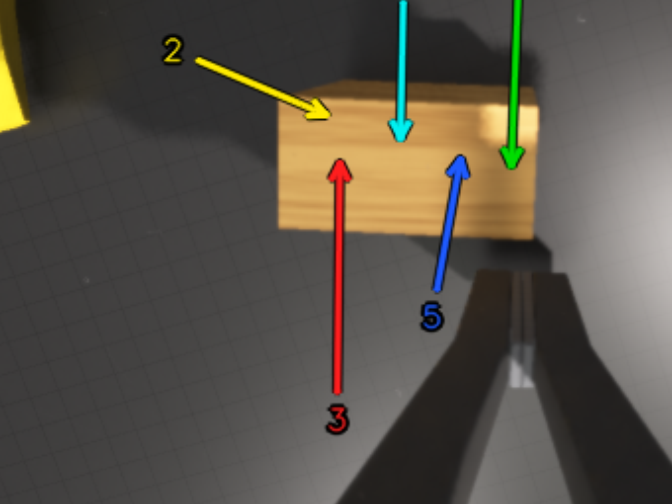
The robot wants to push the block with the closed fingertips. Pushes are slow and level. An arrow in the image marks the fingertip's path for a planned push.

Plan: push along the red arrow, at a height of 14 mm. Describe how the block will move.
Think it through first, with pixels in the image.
The push goes from (337, 391) to (339, 162).
In the image, it goes mostly up.
The center of mass is at (424, 147). Projected to the push's height, it's at (427, 143).
The push's line passes left of the center of mass.
Pushing up, left of the center of mass, turns it clockwise.
Answer: It slides, and turns clockwise by about 20° (seen from above).
